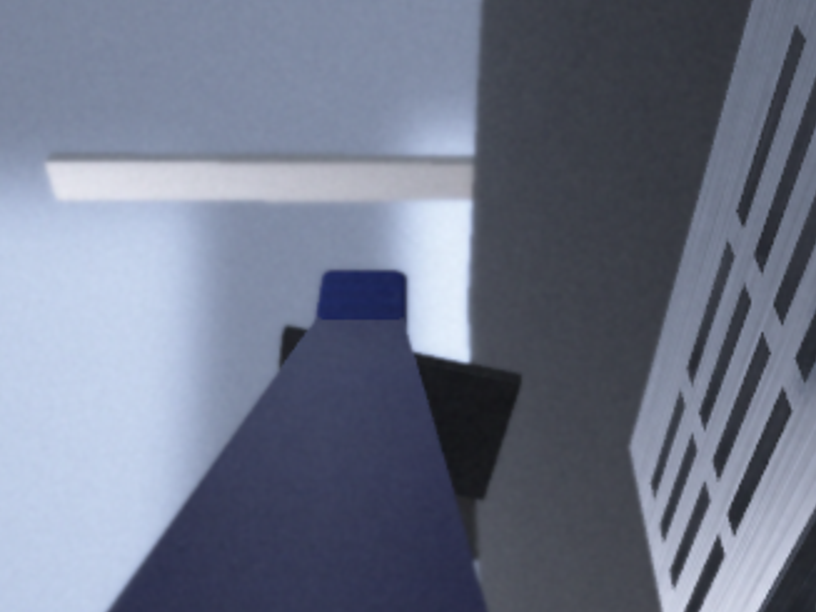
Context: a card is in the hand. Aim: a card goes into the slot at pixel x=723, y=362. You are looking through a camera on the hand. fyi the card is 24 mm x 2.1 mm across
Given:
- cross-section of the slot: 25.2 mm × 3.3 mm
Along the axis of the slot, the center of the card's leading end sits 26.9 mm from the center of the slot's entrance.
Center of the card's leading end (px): (502, 440)
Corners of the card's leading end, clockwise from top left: (522, 373), (521, 385), (484, 501), (485, 489)
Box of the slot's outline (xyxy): [698, 282, 751, 432]
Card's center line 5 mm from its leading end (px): (467, 433)
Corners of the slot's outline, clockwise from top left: (744, 282), (751, 302), (704, 432), (698, 412)
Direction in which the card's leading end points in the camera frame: [0.98, 0.20, 0.00]
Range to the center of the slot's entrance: 11.9 cm
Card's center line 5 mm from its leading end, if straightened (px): (466, 440)
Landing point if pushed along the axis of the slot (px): (695, 441)
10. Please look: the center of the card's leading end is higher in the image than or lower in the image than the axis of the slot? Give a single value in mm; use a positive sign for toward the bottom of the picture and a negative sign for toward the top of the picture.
10
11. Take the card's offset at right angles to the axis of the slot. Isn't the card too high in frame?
No
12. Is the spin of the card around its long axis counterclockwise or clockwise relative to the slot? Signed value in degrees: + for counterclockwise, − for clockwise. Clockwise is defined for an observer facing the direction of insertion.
7
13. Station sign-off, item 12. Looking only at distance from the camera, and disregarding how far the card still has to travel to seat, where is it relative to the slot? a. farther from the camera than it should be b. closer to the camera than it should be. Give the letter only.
a
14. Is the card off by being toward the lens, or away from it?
Away from the lens, 13 mm.
